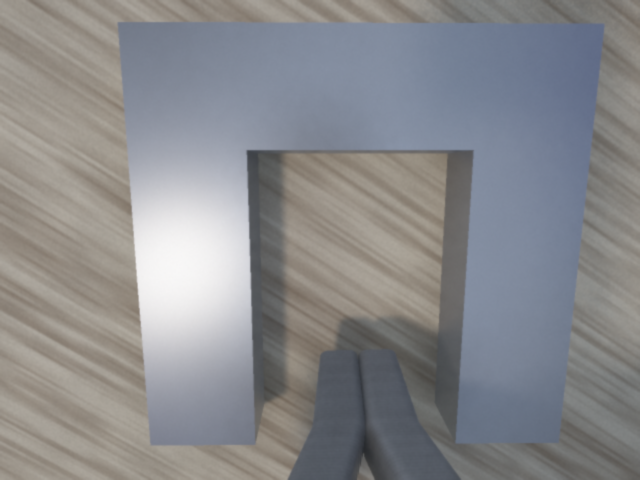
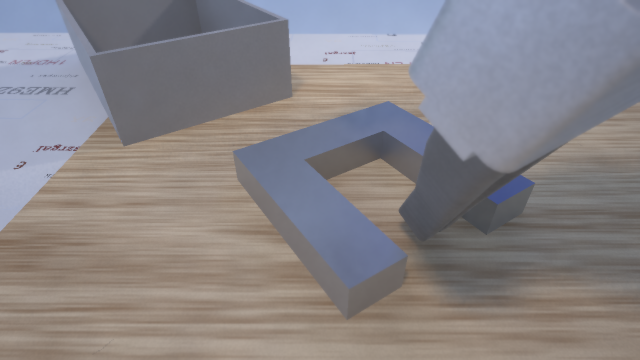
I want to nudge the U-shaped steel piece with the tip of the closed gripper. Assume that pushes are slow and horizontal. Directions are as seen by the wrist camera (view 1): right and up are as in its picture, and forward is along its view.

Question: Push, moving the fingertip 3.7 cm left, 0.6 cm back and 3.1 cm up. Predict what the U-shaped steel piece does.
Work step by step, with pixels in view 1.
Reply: The push goes from (356, 372) to (212, 257).
In view 1, it goes mostly left.
The center of mass is at (355, 216).
The push's line passes below the center of mass.
Pushing left, below the center of mass, turns it clockwise.
Answer: It slides, and turns clockwise by about 20° (seen from above).

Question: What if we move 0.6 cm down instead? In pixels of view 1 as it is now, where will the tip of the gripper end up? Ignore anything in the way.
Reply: (356, 393)
